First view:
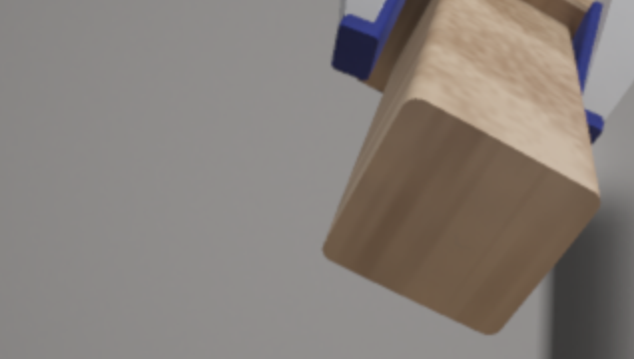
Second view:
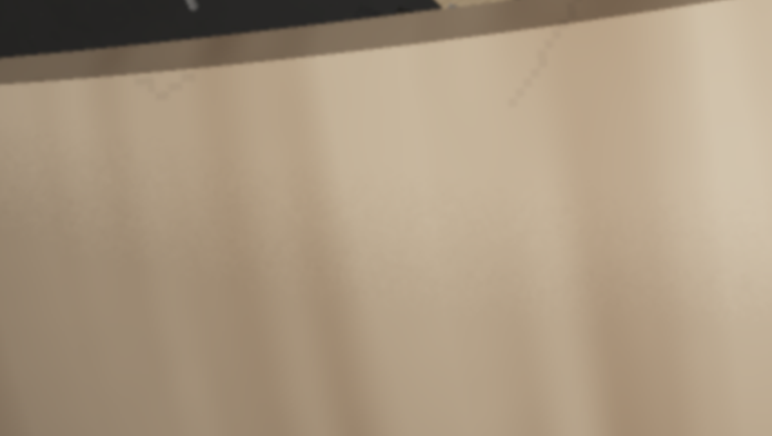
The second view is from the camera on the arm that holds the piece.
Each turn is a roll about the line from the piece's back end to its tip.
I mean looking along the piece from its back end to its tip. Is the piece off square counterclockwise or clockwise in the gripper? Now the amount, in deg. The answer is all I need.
8 degrees counterclockwise

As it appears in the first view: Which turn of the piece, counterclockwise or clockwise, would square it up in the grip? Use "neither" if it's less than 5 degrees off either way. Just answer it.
counterclockwise
